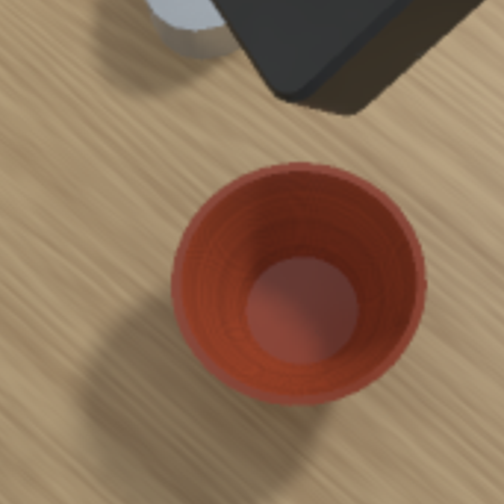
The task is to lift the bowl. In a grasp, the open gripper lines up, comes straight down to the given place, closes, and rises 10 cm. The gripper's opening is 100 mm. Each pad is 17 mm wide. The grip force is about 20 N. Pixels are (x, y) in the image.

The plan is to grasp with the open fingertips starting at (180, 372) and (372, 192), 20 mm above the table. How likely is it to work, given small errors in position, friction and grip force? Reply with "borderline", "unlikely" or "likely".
likely
